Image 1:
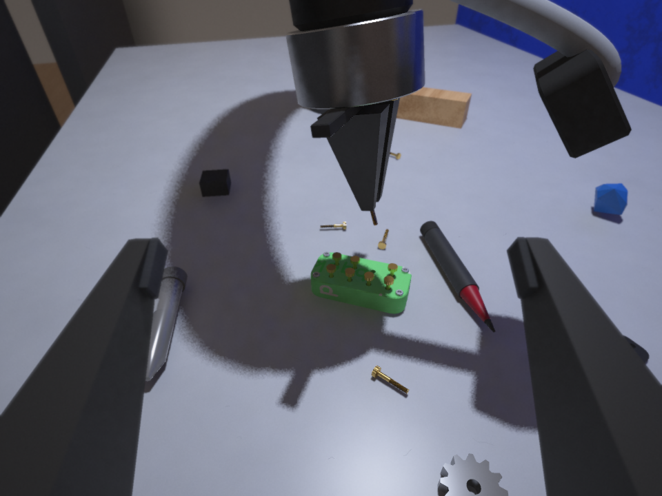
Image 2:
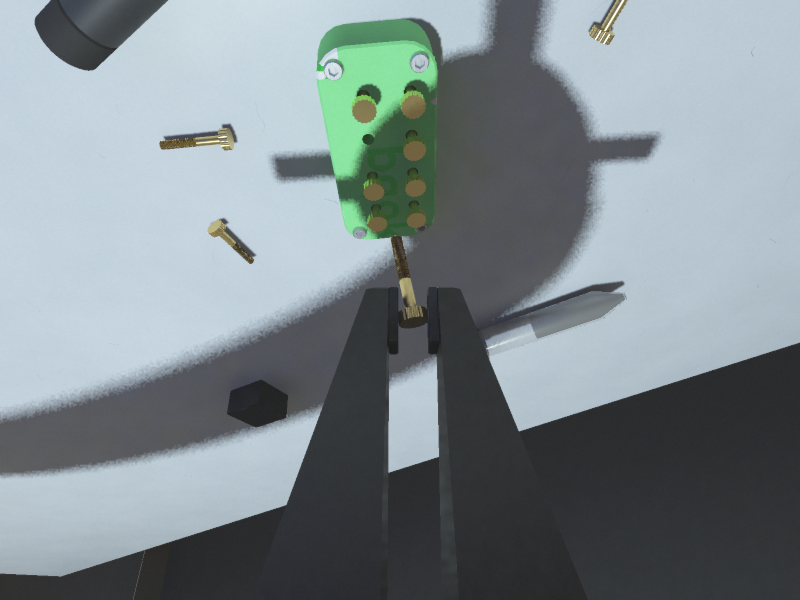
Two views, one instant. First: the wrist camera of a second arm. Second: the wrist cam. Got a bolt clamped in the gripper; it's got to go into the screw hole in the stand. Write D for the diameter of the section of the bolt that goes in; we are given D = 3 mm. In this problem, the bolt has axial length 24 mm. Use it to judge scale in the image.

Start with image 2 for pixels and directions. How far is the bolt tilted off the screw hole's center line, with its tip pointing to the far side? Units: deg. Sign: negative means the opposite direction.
-14
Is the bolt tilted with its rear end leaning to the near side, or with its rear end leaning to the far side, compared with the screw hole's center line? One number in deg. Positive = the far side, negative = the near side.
14
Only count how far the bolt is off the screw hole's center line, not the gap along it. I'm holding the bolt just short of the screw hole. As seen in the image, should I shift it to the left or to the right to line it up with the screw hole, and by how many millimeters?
To the left, 5.1 mm
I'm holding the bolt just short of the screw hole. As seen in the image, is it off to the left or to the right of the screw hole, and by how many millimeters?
To the right, 5.1 mm
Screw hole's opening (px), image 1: (373, 271)
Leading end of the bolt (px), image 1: (375, 224)
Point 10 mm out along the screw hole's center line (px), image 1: (373, 261)
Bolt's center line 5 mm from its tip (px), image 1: (374, 218)
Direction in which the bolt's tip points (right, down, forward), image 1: [0.27, 0.74, 0.61]
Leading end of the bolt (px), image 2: (396, 238)
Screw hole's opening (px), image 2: (368, 139)
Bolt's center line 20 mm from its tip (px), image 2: (411, 308)
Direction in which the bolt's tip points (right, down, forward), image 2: [-0.18, -0.89, 0.41]
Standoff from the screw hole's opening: 47.3 mm
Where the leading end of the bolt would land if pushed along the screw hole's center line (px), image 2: (383, 137)
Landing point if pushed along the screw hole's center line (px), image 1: (371, 275)
